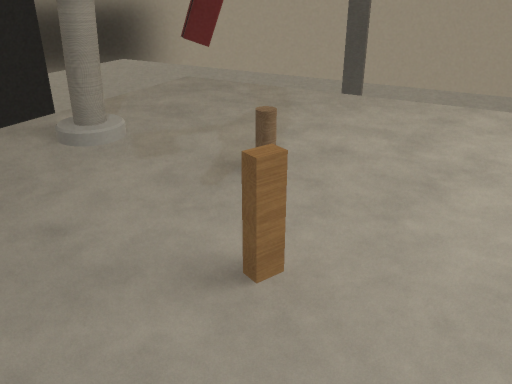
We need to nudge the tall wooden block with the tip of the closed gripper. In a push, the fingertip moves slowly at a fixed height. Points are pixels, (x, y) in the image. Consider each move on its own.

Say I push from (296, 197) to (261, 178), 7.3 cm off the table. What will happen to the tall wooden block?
It starts to tip over.

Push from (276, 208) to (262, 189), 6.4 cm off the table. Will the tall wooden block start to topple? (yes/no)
yes
